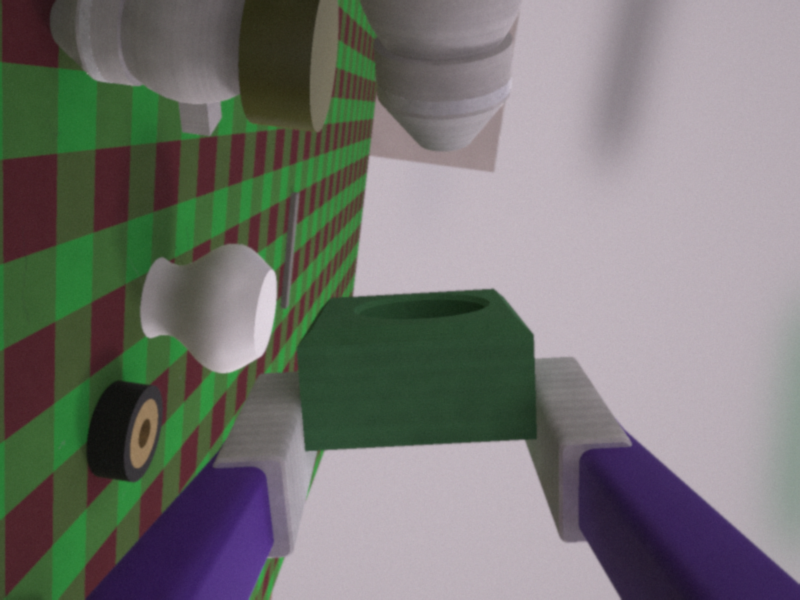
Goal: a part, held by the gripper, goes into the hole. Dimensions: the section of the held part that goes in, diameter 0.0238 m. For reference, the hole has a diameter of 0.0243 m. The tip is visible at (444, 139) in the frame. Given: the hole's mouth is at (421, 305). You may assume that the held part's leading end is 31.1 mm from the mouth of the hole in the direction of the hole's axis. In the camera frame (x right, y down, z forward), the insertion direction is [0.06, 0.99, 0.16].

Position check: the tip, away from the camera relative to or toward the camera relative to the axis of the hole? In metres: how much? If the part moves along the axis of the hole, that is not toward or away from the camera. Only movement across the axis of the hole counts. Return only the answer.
away, 0.0007 m
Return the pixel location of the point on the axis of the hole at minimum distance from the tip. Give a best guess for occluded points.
(412, 140)
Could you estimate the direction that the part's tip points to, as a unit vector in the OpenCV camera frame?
[0.05, 0.79, 0.61]
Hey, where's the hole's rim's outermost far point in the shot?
(422, 295)
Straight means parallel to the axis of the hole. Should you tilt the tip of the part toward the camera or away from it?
toward
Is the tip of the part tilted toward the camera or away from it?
away
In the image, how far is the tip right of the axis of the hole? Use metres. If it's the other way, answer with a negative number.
0.0059
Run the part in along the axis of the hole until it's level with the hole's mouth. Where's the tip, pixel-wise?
(452, 303)
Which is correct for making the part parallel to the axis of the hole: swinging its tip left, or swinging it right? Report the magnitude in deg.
right, 1 deg
